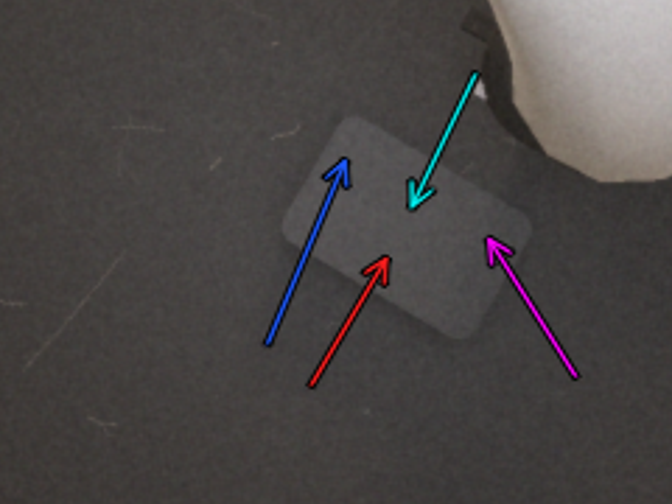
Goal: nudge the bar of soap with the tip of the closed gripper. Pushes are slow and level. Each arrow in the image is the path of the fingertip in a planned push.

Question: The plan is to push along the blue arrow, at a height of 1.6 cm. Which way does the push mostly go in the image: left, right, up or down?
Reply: up

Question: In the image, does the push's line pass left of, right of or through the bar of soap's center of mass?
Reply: Left of it

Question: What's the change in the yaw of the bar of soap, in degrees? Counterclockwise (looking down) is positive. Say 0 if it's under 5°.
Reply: -41
